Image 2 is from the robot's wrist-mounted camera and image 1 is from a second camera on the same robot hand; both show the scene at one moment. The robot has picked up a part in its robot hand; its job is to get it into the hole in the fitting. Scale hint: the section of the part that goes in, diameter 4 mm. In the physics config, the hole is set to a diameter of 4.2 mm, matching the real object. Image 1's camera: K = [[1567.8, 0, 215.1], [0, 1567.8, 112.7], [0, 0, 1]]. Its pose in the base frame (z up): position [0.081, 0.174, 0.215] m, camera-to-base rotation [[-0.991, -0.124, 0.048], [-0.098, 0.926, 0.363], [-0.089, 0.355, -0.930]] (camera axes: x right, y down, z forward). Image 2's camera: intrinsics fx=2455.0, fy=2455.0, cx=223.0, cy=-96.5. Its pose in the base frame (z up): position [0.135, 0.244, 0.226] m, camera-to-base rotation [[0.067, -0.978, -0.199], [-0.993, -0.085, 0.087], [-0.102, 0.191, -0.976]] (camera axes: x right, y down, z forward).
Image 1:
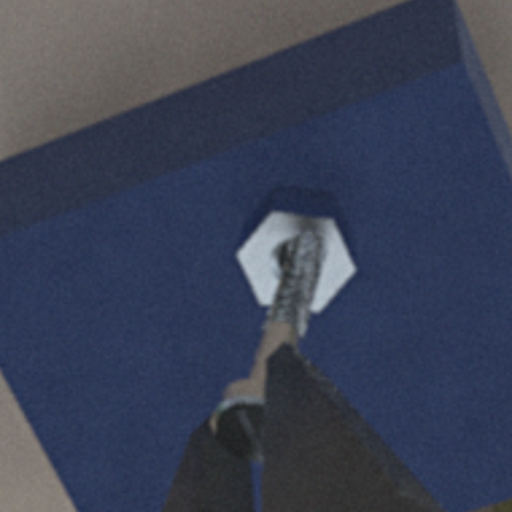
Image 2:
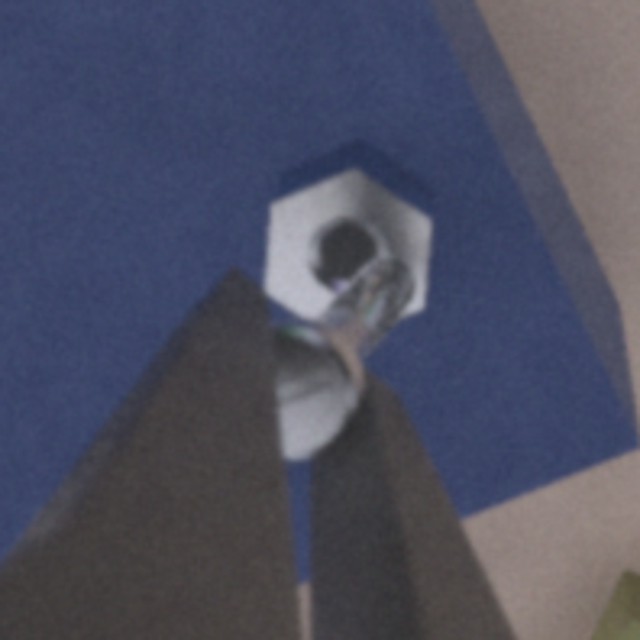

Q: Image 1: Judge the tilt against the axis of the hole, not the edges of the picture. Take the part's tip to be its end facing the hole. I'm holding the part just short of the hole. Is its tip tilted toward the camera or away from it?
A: Toward the camera.
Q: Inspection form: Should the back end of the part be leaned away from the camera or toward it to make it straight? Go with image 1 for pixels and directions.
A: The back end should be leaned 9° toward the camera.
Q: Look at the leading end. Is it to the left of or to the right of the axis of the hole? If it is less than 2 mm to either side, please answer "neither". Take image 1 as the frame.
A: neither
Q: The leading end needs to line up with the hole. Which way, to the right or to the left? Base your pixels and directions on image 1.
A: left
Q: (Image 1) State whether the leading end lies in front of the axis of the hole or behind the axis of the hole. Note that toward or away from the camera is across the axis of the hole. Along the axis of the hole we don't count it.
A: in front
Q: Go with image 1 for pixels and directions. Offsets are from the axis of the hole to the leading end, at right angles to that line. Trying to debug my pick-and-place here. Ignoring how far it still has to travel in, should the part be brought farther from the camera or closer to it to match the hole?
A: Farther
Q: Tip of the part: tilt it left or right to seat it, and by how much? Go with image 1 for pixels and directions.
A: Left by 7°
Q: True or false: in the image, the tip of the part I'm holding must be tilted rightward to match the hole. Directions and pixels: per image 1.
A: False
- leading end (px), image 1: (310, 244)
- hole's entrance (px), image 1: (296, 262)
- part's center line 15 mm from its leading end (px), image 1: (283, 331)
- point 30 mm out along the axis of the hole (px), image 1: (282, 413)
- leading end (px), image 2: (389, 284)
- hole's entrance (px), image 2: (347, 256)
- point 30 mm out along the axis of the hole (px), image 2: (319, 431)
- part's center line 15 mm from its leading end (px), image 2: (343, 334)
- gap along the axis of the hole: 1.5 mm
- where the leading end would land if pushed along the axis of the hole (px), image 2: (389, 277)
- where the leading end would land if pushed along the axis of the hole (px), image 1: (310, 238)
